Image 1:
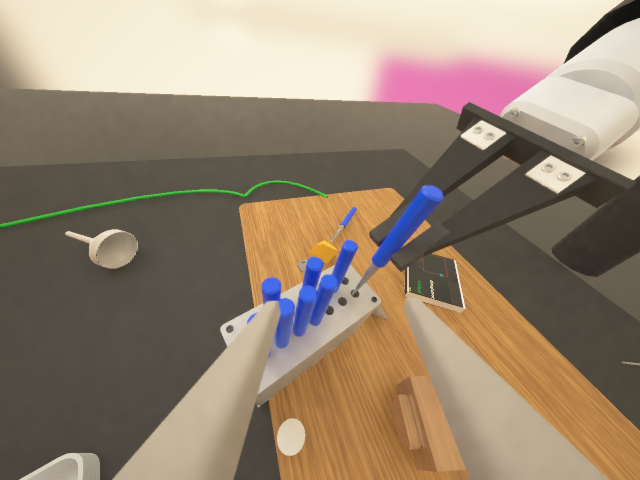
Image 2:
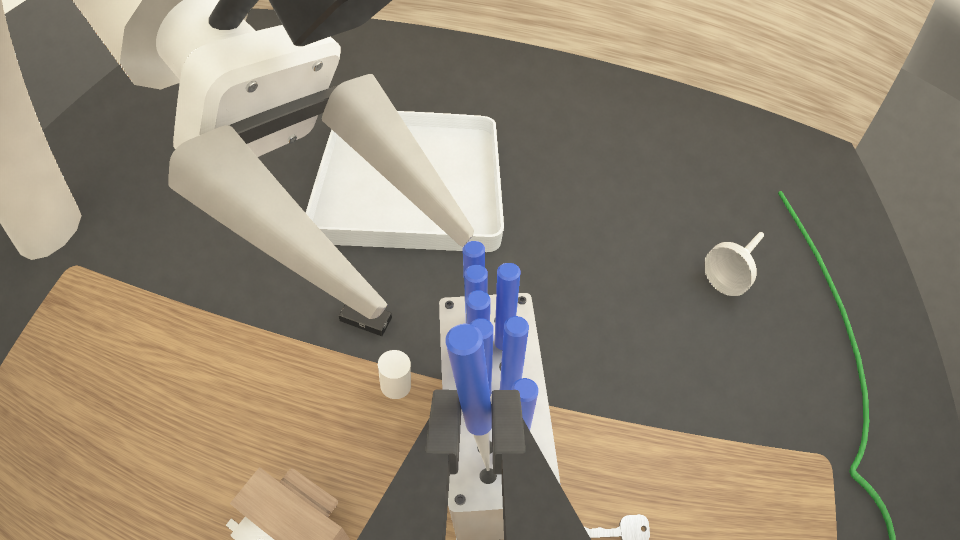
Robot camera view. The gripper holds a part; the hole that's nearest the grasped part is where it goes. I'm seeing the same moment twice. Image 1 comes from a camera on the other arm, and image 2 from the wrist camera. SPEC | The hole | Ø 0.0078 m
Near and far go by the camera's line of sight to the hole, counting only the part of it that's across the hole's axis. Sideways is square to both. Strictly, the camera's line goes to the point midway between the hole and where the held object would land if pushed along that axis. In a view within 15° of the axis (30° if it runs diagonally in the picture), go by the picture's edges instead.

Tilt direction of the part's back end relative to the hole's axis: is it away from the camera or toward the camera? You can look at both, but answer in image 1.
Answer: Toward

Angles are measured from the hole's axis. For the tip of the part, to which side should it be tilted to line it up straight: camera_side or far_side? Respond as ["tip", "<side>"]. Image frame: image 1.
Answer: ["tip", "camera_side"]

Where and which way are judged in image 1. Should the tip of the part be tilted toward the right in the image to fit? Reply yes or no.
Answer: yes

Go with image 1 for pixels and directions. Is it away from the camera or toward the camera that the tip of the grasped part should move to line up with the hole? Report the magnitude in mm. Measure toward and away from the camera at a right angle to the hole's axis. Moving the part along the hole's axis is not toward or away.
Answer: Away, 2.7 mm

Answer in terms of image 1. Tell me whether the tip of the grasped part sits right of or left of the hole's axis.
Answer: Left
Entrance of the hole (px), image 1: [355, 293]
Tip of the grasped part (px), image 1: [352, 294]
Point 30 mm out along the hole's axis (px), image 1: [366, 275]
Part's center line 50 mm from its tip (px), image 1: [375, 265]
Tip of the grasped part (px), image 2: [488, 469]
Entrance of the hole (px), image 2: [488, 475]
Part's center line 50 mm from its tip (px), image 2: [480, 428]
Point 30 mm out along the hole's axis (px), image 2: [488, 454]
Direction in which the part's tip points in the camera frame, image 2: [0.07, 0.64, 0.77]
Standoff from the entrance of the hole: 0.2 mm
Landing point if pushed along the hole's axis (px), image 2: [488, 469]
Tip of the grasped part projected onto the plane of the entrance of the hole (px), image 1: [352, 294]
